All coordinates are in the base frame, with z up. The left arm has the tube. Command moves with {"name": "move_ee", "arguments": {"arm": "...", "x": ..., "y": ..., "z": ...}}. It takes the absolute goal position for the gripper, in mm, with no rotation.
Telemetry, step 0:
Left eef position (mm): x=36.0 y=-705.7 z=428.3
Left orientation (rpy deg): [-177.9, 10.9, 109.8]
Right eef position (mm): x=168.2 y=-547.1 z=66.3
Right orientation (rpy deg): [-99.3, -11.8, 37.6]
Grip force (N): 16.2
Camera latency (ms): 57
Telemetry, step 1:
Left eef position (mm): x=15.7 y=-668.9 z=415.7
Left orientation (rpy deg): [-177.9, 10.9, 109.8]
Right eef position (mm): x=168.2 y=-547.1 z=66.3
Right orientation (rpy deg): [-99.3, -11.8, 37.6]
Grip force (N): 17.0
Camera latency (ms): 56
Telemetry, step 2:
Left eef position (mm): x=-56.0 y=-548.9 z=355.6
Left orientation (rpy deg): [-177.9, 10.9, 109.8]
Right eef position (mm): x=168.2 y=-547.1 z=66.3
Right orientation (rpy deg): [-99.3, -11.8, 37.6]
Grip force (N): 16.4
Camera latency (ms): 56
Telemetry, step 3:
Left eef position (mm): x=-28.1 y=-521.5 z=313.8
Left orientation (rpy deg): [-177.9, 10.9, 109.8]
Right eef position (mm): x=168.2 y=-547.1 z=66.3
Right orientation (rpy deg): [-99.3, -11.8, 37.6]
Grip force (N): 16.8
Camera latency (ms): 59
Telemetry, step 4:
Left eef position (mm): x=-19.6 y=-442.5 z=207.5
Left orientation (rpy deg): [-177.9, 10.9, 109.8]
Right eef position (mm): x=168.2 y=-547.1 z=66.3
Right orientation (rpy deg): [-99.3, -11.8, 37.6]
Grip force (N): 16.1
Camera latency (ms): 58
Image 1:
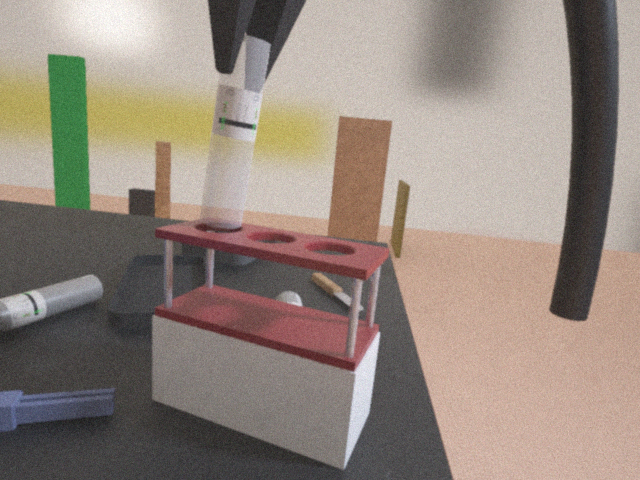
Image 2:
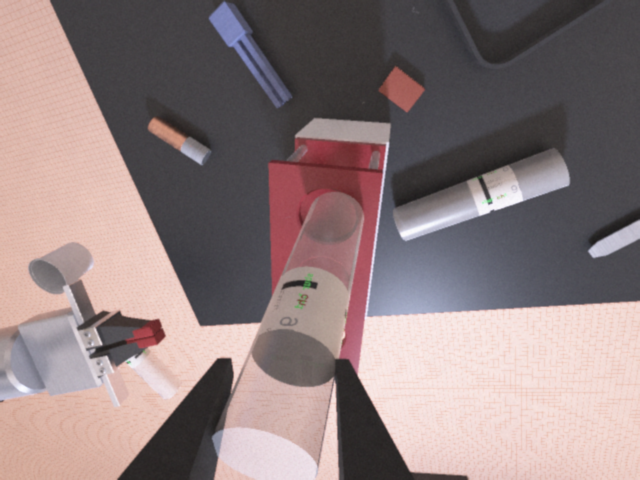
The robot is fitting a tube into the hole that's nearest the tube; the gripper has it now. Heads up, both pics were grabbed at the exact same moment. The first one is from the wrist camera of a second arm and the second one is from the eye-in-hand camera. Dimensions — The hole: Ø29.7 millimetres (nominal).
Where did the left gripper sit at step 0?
x=36.0 y=-705.7 z=428.3
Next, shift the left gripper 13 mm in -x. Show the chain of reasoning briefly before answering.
Now at x=-19.6 y=-442.5 z=207.5
Move by x=-13.0 y=0.0 z=0.0
x: -19.6 - 13.0 = -32.6
y: -442.5 + 0.0 = -442.5
z: 207.5 + 0.0 = 207.5
Answer: {"name": "move_ee", "arguments": {"arm": "left", "x": -32.6, "y": -442.5, "z": 207.5}}
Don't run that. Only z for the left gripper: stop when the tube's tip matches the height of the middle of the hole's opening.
{"name": "move_ee", "arguments": {"arm": "left", "x": -19.6, "y": -442.5, "z": 205.8}}
